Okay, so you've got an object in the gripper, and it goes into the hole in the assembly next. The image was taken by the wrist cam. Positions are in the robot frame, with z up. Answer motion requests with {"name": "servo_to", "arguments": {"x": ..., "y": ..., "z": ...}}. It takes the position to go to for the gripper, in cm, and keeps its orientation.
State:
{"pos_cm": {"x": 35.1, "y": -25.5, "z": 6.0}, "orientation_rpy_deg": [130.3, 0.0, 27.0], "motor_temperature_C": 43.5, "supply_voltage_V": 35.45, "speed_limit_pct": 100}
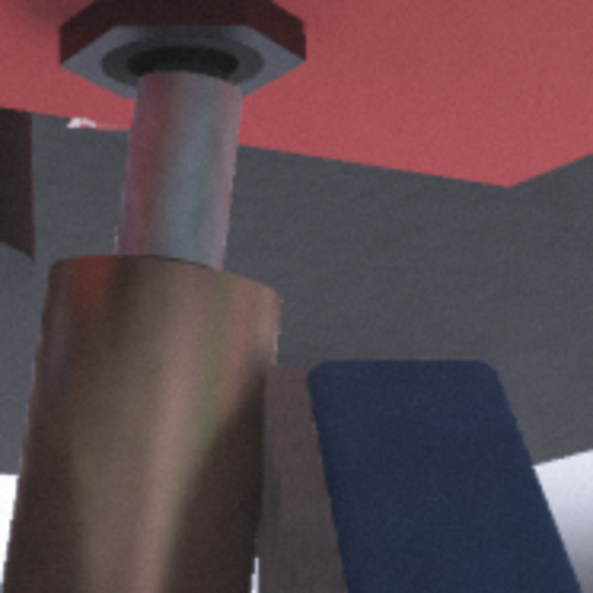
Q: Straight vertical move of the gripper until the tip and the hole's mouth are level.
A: {"name": "servo_to", "arguments": {"x": 35.1, "y": -25.5, "z": 6.0}}
